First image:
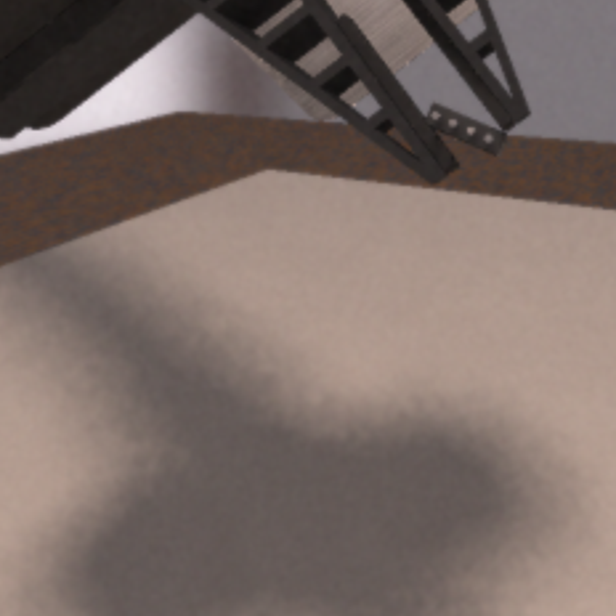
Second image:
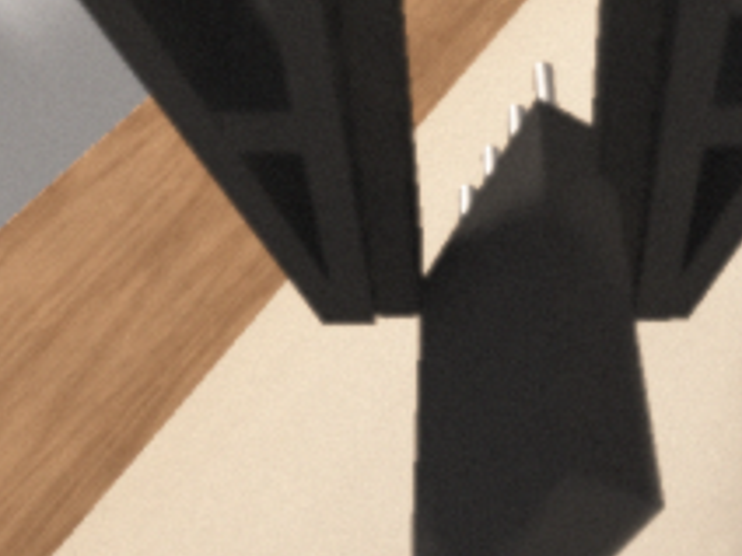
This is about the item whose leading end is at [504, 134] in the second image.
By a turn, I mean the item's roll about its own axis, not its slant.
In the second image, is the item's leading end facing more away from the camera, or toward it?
Away
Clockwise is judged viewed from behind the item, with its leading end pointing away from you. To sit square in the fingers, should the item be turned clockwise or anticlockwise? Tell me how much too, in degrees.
Anticlockwise, 30°
